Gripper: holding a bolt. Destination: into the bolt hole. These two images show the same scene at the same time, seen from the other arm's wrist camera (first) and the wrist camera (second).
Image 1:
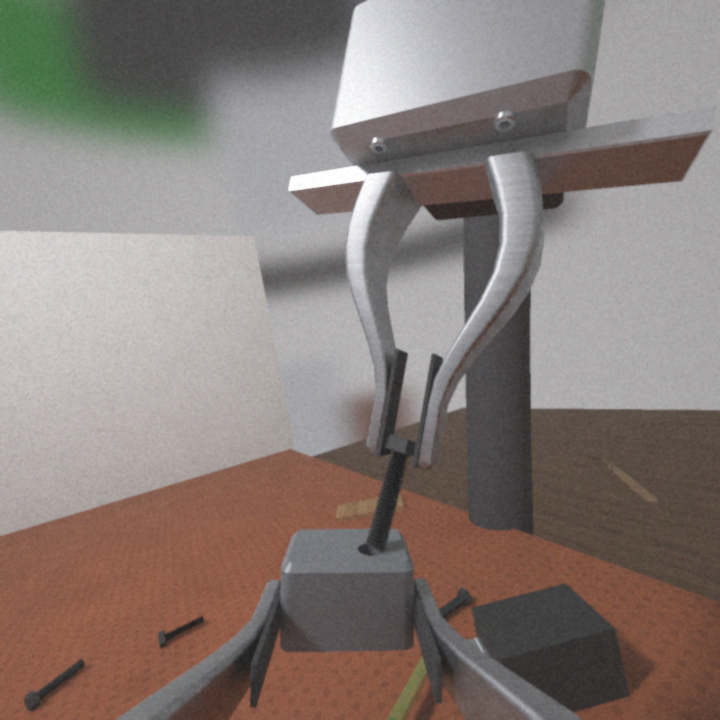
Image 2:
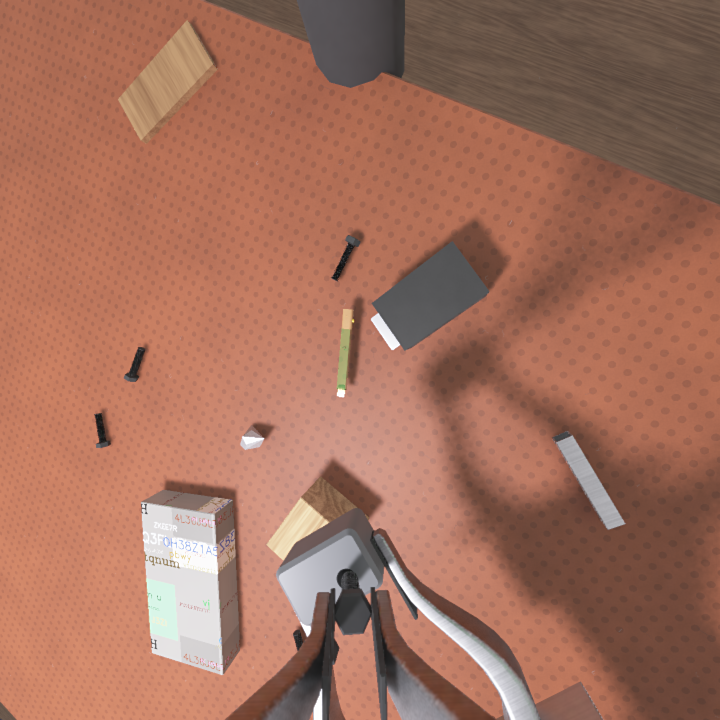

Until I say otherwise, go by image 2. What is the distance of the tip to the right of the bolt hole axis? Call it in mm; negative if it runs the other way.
1

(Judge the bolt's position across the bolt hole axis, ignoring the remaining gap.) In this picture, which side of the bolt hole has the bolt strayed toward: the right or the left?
It has strayed toward the right.

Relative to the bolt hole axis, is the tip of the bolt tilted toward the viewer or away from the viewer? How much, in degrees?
Away, 18 deg

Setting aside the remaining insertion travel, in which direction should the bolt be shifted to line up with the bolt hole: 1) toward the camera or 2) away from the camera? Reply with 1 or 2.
2

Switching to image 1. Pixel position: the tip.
(375, 546)

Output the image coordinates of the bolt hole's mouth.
(370, 549)

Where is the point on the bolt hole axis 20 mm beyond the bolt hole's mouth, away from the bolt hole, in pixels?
(371, 475)

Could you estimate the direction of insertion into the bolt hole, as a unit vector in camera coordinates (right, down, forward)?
[-0.01, 1.00, -0.06]

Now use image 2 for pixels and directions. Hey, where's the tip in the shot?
(349, 580)

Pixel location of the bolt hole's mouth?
(346, 579)

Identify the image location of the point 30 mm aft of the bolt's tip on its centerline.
(352, 614)

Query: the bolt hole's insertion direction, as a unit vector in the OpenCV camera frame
[0.12, 0.04, 0.99]

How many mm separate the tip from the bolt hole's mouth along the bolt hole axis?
1 mm

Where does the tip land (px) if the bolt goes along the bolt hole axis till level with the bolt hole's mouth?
(350, 578)

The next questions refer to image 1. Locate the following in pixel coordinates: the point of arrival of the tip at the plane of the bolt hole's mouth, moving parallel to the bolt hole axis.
(375, 549)
